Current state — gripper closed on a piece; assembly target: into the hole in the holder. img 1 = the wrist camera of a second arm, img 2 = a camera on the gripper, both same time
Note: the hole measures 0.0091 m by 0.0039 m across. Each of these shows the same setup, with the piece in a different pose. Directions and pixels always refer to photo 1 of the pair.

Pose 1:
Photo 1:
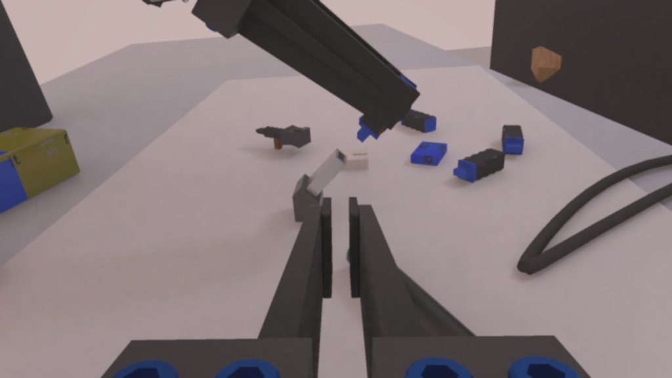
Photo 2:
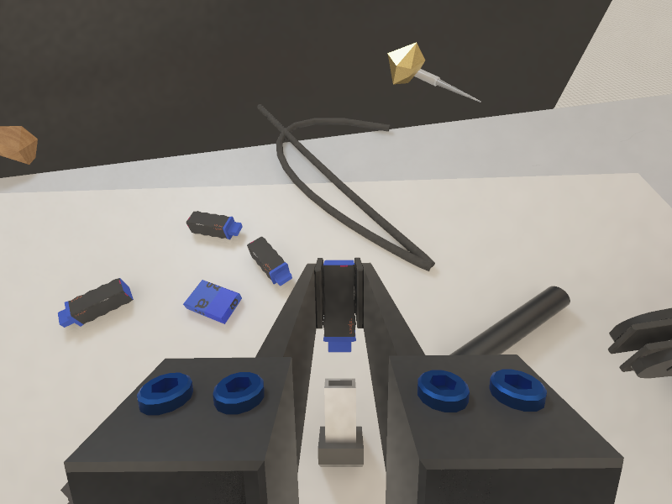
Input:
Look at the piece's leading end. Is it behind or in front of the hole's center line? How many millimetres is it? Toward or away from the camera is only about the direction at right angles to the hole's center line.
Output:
0.0 mm

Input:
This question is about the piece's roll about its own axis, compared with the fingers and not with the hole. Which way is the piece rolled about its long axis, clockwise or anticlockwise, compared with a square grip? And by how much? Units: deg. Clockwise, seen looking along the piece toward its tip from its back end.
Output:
clockwise, 0.7 degrees

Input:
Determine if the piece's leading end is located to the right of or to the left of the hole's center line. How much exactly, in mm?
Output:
right, 0.1 mm

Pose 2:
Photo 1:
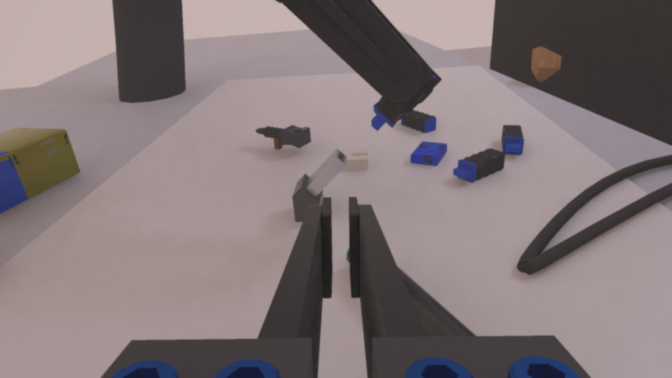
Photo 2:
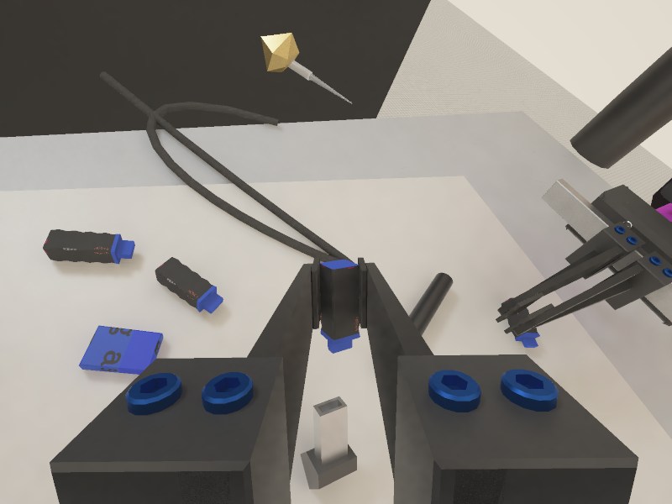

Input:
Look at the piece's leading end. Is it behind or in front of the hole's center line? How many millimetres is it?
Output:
in front, 4.8 mm

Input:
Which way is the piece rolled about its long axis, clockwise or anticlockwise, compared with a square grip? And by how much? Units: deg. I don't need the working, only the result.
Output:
anticlockwise, 29.5 degrees

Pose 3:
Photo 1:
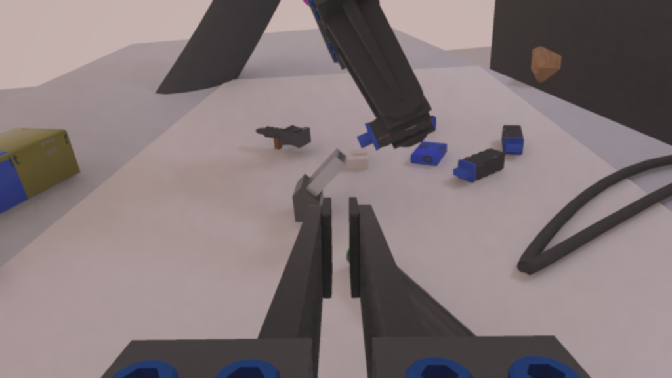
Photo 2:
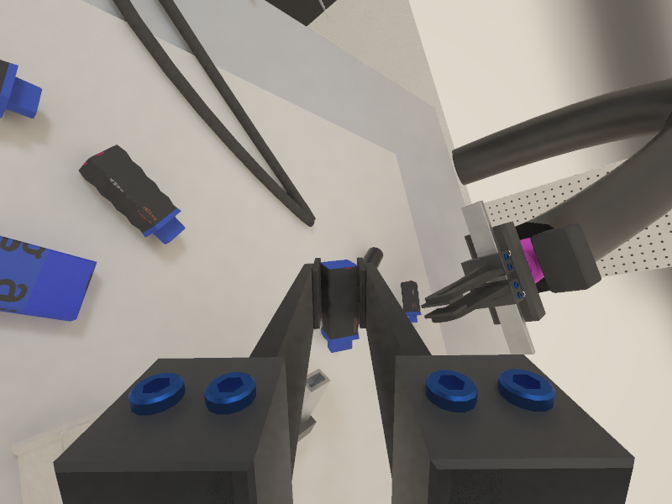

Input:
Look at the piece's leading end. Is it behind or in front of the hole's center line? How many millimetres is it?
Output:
in front, 6.8 mm

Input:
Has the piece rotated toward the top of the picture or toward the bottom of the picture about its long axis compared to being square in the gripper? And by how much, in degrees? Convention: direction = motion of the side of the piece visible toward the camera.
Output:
down, 20.1 degrees

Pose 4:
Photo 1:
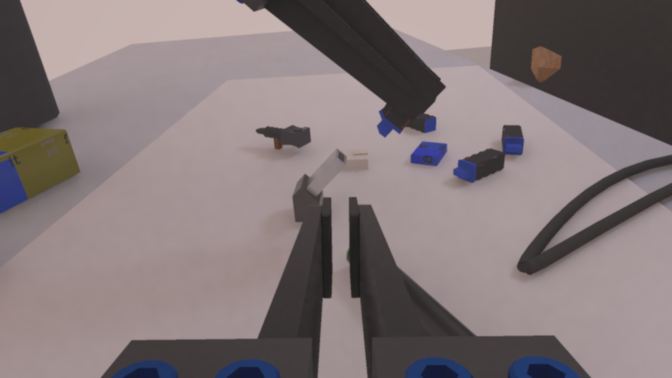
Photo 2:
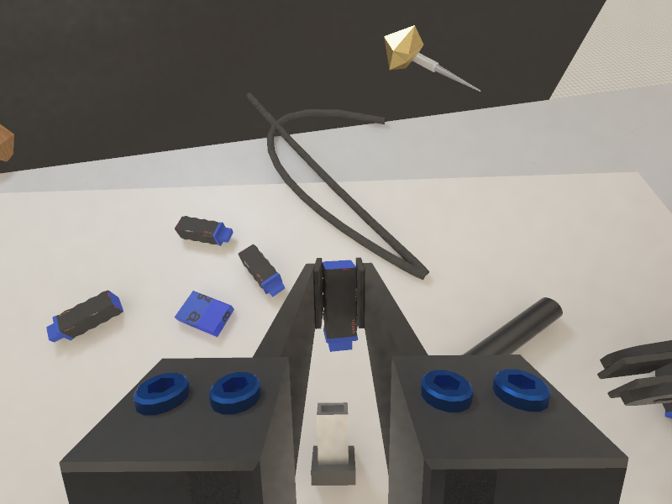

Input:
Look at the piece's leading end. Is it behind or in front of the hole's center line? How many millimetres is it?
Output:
in front, 2.2 mm

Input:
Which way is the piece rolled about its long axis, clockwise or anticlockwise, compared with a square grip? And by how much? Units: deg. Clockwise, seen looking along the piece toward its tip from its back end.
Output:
anticlockwise, 9.1 degrees

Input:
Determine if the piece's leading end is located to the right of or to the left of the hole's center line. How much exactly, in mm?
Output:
right, 5.5 mm

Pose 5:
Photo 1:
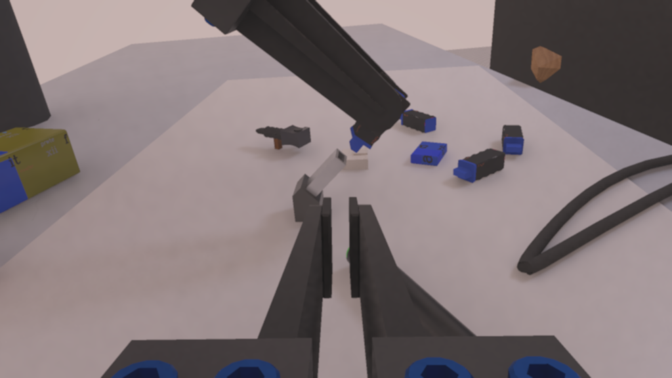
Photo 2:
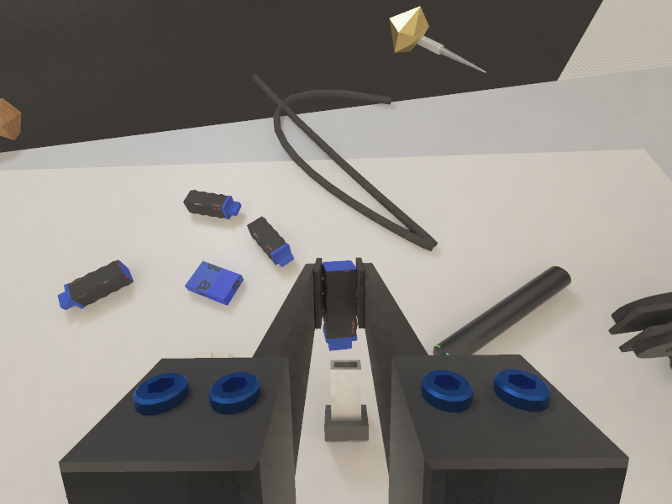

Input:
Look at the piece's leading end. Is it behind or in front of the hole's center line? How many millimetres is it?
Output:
behind, 2.5 mm

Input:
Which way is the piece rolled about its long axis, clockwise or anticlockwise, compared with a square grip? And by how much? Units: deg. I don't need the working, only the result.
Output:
anticlockwise, 9.8 degrees

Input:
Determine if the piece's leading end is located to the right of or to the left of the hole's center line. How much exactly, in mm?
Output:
right, 0.9 mm

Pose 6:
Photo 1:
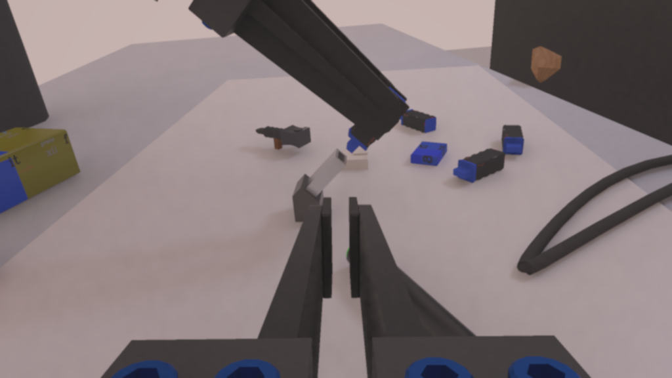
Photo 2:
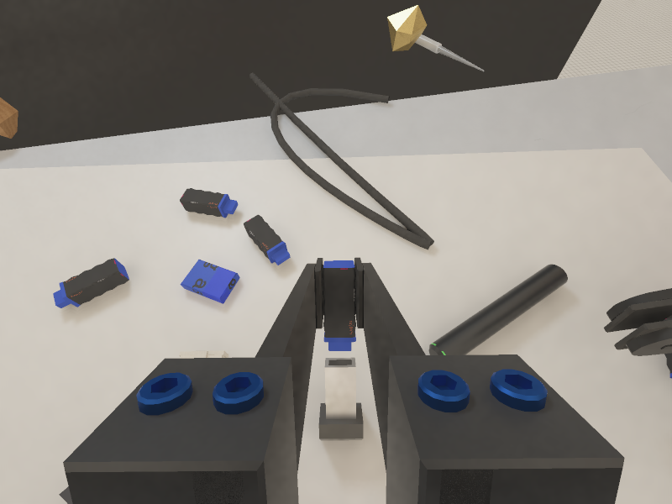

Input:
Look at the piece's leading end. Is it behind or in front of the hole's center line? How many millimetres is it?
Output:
0.0 mm

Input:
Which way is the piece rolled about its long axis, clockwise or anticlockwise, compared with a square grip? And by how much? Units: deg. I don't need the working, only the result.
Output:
0.0 degrees

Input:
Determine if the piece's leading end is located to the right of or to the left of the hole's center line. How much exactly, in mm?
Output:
0.0 mm
